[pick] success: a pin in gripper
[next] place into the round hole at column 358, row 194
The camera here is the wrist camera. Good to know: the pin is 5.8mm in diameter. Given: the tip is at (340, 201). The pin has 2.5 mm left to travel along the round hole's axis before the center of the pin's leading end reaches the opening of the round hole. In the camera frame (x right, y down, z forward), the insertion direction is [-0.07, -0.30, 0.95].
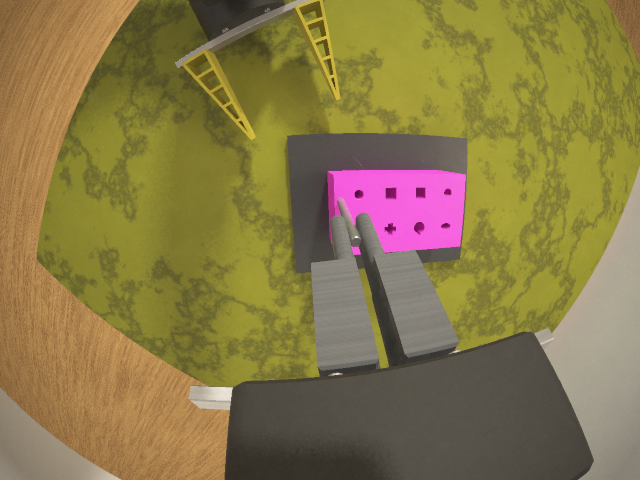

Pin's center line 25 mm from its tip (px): (345, 213)
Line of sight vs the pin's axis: 18.5°
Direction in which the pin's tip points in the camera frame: [-0.05, -0.42, 0.90]
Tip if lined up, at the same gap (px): (359, 195)
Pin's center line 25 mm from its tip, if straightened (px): (346, 207)
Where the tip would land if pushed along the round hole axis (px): (340, 200)
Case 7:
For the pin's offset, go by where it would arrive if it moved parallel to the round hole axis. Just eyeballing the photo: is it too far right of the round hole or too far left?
It's too far left.
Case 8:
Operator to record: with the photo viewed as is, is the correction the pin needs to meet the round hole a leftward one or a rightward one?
Rightward
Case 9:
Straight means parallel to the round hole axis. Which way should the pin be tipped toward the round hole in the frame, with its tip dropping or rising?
dropping
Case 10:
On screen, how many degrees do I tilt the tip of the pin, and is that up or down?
7.7°, down
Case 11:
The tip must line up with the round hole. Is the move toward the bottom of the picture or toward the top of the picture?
Up
